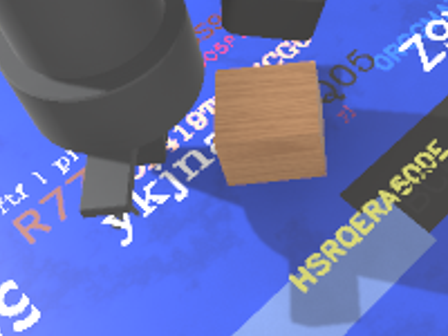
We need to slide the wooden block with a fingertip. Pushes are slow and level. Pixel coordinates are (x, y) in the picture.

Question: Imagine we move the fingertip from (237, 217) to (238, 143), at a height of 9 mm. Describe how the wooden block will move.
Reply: It slides, and turns clockwise by about 25° (seen from above).
